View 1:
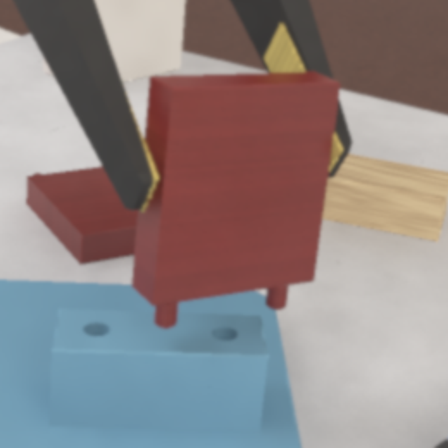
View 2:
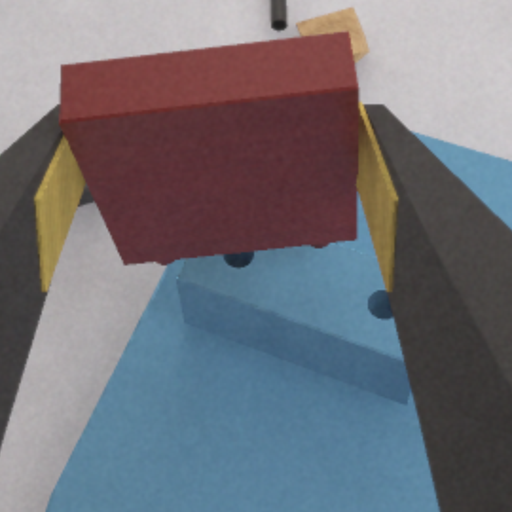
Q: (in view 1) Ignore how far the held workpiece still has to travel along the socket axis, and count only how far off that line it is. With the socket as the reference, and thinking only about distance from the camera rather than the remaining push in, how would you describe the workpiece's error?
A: Further from the camera than the target

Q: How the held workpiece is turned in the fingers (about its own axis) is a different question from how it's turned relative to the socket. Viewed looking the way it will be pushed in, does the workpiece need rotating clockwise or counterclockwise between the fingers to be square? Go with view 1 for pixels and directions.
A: clockwise

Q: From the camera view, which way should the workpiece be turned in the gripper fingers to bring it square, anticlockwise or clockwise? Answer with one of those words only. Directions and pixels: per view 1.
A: clockwise

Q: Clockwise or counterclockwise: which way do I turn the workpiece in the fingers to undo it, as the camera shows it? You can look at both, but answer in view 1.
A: clockwise

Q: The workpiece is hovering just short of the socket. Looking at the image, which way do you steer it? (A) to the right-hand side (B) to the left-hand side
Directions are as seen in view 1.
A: B

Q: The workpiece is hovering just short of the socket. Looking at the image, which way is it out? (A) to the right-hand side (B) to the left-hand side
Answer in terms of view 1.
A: A

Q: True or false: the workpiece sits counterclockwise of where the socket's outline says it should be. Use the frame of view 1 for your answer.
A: True.

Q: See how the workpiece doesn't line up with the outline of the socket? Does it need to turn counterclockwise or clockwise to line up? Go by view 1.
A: clockwise

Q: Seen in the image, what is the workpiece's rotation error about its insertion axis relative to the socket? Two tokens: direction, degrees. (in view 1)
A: anticlockwise 26.5

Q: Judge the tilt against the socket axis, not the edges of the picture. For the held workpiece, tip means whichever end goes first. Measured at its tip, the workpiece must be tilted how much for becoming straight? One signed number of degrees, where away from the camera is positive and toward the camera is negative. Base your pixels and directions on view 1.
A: +4.8°

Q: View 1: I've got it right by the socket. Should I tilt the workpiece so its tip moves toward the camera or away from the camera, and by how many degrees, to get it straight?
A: Tip away from the camera, 4.8°

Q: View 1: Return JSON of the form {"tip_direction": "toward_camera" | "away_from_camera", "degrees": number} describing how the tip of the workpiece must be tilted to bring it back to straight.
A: {"tip_direction": "away_from_camera", "degrees": 4.8}
